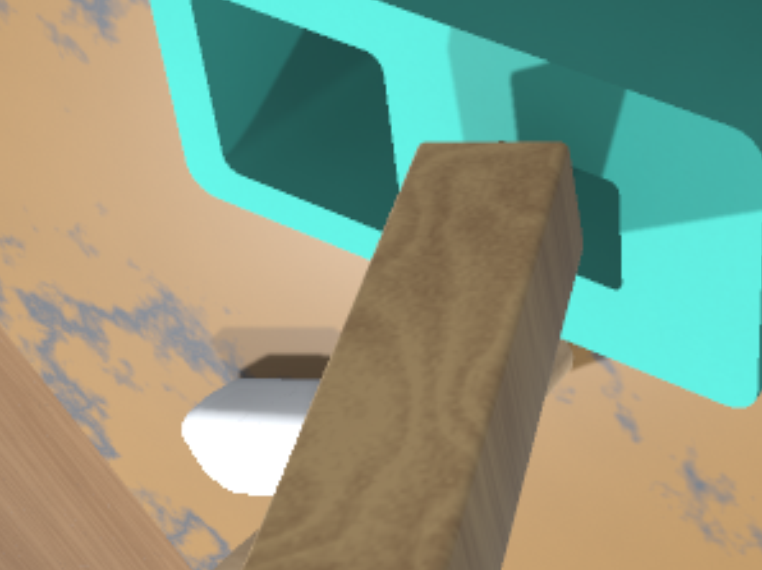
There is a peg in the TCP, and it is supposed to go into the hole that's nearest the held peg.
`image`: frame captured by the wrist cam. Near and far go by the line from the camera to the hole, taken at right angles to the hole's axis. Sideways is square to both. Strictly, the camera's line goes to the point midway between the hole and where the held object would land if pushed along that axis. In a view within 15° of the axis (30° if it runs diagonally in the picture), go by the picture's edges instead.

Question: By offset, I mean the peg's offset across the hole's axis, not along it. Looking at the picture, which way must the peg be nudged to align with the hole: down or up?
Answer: Down
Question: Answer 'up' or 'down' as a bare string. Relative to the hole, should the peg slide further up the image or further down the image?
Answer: down
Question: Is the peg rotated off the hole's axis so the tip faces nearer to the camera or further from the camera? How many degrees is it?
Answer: 15.4° further
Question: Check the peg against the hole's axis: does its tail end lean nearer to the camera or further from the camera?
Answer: nearer
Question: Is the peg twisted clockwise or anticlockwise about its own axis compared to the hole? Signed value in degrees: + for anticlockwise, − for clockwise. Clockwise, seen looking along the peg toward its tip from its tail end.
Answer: 4.4
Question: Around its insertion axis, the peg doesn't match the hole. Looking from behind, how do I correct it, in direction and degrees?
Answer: Clockwise by 4.4°
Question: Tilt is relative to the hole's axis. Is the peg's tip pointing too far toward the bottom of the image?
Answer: No
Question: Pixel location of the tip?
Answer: (503, 196)
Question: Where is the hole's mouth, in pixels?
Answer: (559, 216)
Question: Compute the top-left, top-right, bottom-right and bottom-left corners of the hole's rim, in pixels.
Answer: (494, 137), (619, 184), (622, 293), (503, 246)
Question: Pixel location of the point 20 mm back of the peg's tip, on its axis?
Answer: (457, 336)
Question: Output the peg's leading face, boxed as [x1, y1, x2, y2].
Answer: [416, 138, 585, 250]
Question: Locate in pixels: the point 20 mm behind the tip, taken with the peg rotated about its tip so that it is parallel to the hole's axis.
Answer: (367, 317)
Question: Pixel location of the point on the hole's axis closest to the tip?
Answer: (532, 241)
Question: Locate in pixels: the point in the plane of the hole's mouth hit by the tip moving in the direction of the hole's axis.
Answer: (530, 171)
